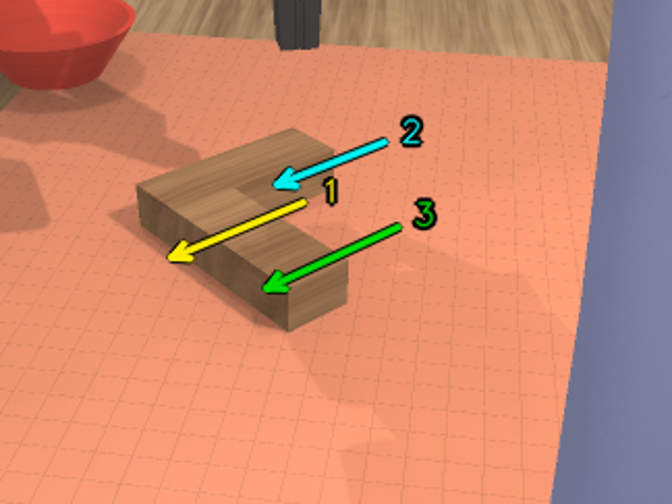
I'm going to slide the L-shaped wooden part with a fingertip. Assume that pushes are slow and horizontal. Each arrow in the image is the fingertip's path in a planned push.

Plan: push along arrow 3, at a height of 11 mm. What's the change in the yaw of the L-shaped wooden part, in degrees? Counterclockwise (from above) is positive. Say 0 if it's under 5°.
-28
